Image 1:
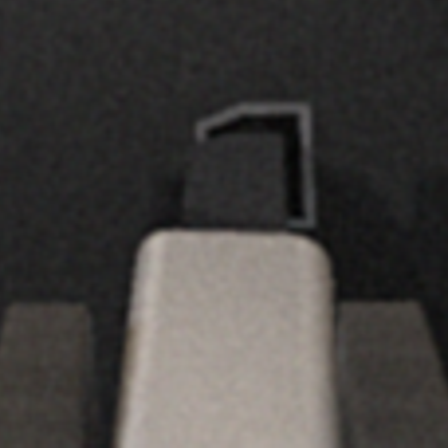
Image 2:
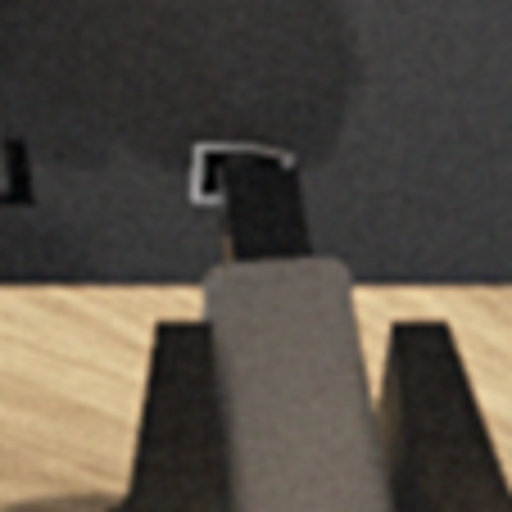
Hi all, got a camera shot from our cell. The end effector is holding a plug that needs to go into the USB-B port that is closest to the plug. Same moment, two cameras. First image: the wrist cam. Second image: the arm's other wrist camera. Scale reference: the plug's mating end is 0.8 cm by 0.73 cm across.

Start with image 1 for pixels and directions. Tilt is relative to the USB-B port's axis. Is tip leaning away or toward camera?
toward

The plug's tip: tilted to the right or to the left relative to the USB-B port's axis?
right

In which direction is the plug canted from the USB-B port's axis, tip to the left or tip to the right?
right

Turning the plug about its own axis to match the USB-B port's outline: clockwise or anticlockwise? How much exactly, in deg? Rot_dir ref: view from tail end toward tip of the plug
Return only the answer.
0°

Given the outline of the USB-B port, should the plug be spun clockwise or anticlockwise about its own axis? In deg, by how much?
0°
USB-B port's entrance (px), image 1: (254, 166)
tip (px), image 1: (237, 178)
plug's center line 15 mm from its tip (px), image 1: (234, 331)
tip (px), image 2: (257, 189)
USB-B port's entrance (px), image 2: (241, 173)
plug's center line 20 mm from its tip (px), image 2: (283, 367)
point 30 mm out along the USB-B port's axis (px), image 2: (250, 471)
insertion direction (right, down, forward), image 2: [0.00, -0.91, 0.42]
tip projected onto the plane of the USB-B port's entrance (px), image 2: (256, 173)
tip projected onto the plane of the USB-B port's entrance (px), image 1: (236, 167)
